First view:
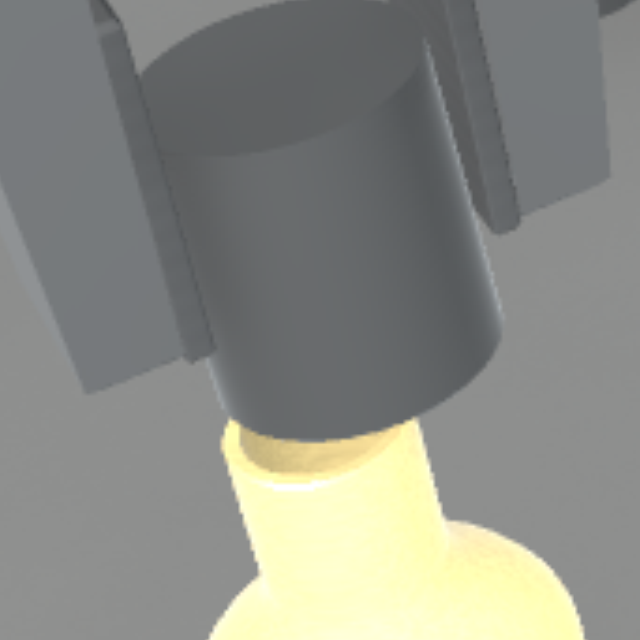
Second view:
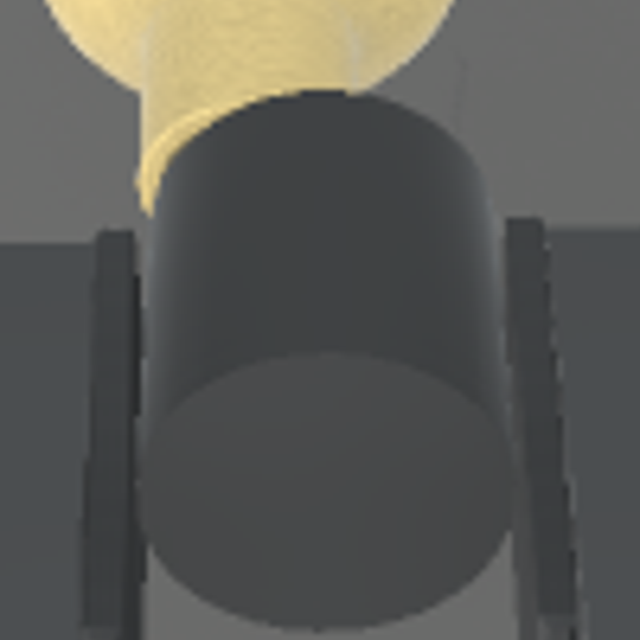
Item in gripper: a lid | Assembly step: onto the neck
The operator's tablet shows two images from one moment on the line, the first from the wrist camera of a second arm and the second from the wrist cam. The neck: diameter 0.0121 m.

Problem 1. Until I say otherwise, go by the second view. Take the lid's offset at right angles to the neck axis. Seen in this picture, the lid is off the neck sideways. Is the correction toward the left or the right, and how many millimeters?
Toward the left, 3.9 mm
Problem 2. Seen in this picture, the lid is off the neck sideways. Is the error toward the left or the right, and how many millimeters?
Toward the right, 3.9 mm
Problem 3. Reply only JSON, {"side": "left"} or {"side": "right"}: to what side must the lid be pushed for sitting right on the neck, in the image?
{"side": "left"}
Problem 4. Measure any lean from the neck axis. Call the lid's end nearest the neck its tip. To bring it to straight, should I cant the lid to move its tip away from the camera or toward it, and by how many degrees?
Tip toward the camera, 5°
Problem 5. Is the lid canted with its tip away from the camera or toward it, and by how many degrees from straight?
Tip away from the camera, 5°
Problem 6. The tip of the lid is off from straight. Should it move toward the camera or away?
toward
